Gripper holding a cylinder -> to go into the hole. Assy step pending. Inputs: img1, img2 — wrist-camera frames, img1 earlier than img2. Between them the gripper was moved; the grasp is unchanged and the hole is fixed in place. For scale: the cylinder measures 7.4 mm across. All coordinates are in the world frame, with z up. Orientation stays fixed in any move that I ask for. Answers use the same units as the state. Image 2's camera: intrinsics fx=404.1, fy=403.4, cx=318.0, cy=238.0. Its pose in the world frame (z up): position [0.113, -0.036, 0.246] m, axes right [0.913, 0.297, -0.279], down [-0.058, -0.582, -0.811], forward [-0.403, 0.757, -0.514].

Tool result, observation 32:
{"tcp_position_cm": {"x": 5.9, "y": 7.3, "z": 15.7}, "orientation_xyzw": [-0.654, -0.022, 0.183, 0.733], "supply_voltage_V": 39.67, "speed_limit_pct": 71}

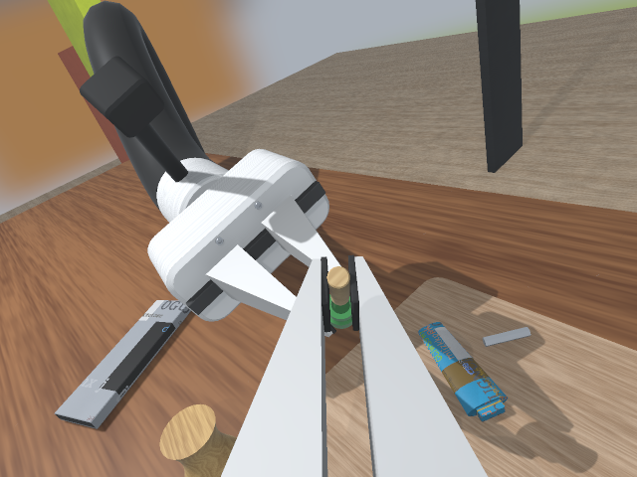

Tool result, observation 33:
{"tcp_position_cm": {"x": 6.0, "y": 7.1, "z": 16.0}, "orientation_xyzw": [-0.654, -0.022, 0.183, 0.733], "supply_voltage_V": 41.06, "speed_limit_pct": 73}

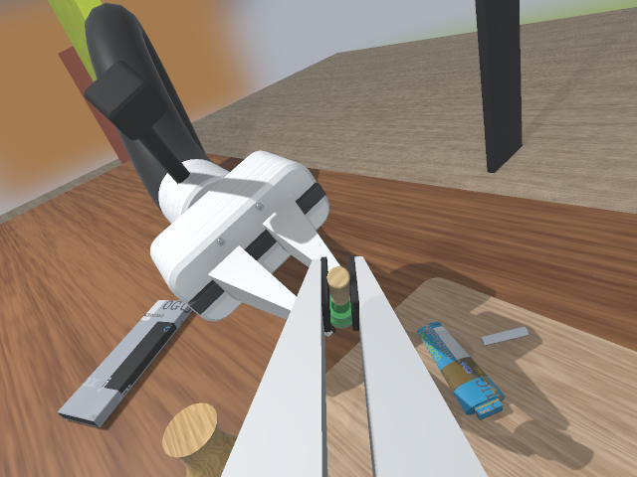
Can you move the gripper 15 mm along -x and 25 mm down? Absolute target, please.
{"x": 4.5, "y": 7.1, "z": 13.5}
